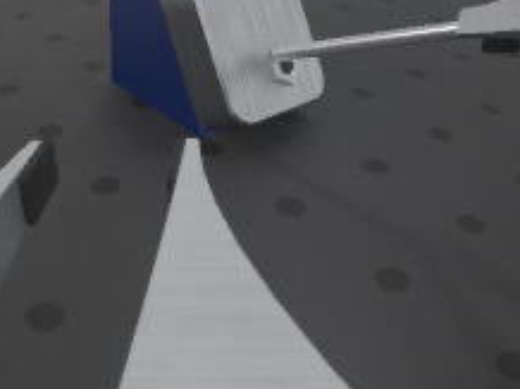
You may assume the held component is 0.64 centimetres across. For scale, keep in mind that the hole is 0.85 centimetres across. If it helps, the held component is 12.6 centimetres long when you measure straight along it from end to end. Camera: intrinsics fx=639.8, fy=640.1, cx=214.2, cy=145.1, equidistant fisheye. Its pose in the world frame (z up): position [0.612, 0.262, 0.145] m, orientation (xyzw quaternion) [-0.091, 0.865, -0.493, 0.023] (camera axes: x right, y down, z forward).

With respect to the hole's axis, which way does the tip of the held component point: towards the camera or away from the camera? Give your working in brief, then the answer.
If it were straight, the held component would be seen about 43° from end-on
It's seen about 55° from end-on
Its rear end leans 55 - 43 = 12° away from the camera, so its tip points towards the camera
Answer: towards

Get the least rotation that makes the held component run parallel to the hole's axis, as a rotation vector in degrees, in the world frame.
[0, 9, -10]

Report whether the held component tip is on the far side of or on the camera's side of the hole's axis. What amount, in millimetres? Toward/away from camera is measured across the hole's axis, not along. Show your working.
Tip at (275, 55), hole at (287, 64)
Gap along the axis ≈ 2.7 mm
Pushed straight in, it lands at (271, 56)
Its miss has a component of 13.1 px towards the camera
Scale that way ≈ 1.66 px/mm
Offset = 13.1 / 1.66 = 7.9 mm
Answer: camera's side, 7.9 mm

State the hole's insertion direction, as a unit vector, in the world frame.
[0.66, -0.53, -0.52]

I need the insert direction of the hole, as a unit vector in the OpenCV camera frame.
[-0.58, 0.09, 0.81]

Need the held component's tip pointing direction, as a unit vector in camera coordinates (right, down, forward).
[-0.75, 0.04, 0.66]

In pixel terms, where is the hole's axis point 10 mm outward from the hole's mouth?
(303, 60)

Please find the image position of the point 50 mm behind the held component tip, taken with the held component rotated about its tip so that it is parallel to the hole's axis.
(363, 29)
